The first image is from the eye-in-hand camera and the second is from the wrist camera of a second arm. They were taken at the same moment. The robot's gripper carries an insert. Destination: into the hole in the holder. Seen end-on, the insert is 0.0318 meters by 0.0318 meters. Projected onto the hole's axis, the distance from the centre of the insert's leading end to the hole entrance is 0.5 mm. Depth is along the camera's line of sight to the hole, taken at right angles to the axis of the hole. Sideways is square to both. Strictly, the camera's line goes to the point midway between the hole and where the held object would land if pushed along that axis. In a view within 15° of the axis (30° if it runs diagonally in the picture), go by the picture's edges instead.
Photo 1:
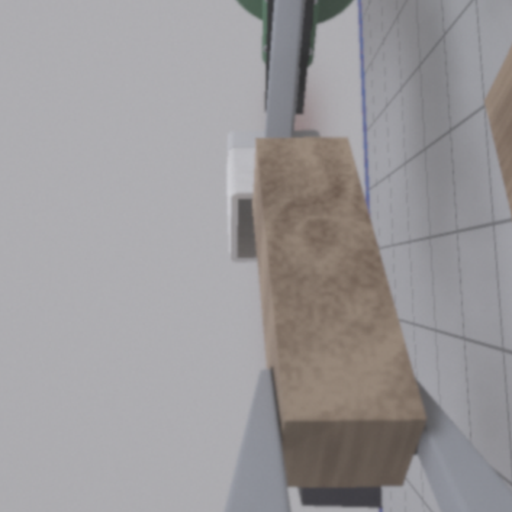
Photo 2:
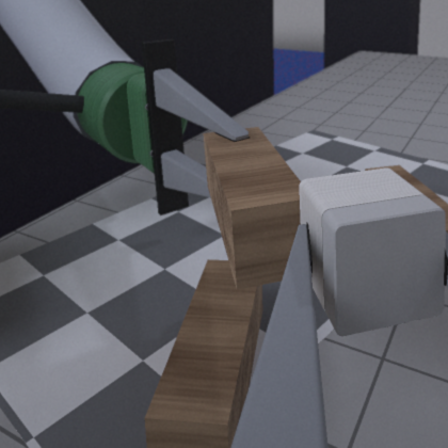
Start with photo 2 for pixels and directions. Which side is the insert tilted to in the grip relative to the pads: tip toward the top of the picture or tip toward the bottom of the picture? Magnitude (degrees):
0°
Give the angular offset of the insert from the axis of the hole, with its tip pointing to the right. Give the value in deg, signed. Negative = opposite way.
0
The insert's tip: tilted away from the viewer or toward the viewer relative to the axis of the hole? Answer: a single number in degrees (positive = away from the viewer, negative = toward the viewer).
0
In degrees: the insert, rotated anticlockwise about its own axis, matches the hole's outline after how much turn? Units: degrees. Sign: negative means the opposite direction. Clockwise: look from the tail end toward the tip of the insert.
+1
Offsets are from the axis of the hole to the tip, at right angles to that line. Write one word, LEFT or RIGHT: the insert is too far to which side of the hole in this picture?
LEFT
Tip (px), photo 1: (298, 172)
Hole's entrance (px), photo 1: (279, 228)
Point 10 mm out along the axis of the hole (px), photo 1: (281, 248)
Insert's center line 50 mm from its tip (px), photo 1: (317, 281)
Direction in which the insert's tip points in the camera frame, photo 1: [-0.01, -0.62, 0.79]
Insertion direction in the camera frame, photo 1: [0.00, -0.62, 0.78]
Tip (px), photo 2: (275, 243)
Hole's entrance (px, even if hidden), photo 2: (347, 219)
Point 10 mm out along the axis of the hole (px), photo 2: (338, 208)
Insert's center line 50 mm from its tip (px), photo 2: (250, 192)
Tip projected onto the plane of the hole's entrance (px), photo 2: (275, 244)
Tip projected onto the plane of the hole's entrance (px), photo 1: (298, 171)
